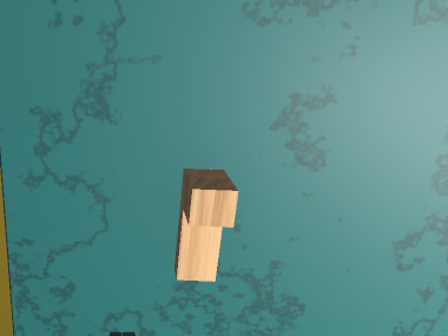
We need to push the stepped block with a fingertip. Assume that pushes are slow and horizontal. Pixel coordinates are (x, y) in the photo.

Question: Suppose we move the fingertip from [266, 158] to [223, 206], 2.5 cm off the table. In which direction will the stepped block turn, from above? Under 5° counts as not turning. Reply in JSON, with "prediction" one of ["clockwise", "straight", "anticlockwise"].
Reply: {"prediction": "anticlockwise"}
